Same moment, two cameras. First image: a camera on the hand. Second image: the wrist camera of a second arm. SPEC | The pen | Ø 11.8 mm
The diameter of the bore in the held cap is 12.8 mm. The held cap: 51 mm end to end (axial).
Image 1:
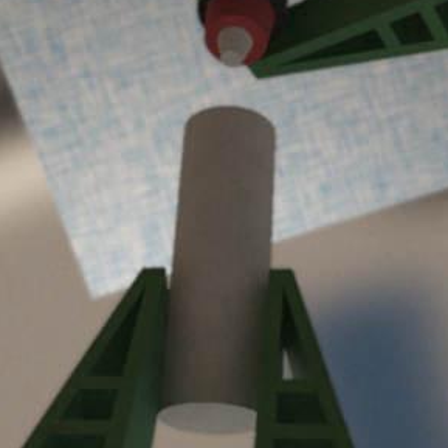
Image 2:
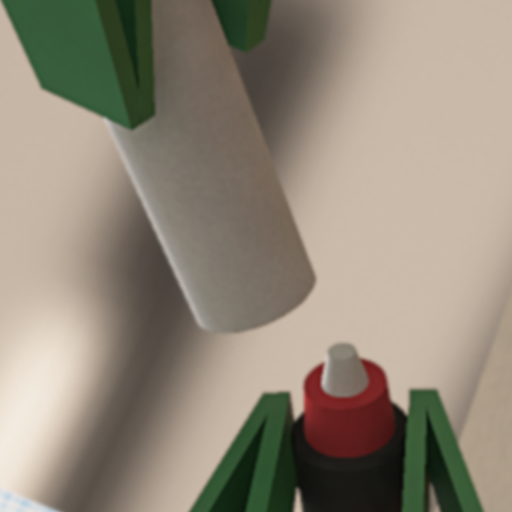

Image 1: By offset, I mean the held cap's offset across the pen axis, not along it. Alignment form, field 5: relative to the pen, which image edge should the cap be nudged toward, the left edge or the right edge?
Left edge

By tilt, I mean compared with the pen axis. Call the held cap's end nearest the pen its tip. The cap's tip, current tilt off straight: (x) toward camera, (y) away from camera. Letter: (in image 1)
x

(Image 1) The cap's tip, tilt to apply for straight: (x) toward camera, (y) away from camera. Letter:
y

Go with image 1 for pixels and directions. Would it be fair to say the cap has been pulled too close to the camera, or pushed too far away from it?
pushed

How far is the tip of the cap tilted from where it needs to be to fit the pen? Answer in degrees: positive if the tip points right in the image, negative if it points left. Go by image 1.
-6°

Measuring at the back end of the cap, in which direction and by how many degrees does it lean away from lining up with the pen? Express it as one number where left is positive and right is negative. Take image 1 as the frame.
-6°
